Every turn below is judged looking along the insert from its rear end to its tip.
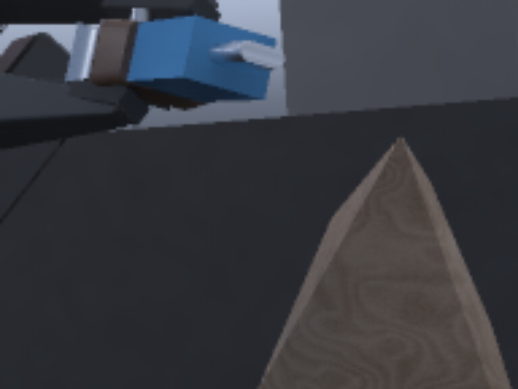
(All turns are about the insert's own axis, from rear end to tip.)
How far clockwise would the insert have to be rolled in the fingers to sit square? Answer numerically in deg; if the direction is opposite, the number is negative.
-27
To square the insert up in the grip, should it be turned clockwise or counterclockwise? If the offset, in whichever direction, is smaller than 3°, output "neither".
Counterclockwise
